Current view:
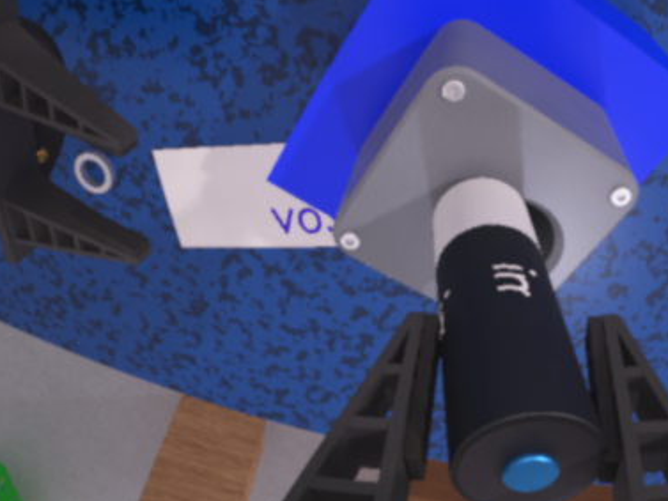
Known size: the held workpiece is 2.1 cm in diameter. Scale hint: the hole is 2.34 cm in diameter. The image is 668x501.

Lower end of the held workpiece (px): [480, 220]
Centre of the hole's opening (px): [506, 245]
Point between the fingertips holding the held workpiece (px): [513, 328]
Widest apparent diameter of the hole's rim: 99 px
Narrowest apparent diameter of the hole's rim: 80 px
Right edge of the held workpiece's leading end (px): [527, 216]
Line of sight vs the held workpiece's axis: 28°
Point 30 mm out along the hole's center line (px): [512, 333]
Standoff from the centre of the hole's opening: 3.5 mm
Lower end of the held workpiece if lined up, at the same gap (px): [507, 254]
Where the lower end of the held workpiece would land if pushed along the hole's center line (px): [480, 211]
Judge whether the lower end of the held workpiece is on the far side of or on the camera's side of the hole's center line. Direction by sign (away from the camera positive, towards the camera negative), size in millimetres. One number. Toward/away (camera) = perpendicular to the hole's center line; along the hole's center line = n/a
-9.7
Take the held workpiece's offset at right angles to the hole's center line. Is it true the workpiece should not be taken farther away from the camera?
No
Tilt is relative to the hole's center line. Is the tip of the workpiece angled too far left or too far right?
Too far left
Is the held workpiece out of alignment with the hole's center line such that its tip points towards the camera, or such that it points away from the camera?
Away
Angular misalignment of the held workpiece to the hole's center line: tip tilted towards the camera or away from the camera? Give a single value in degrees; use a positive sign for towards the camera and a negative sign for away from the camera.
-5
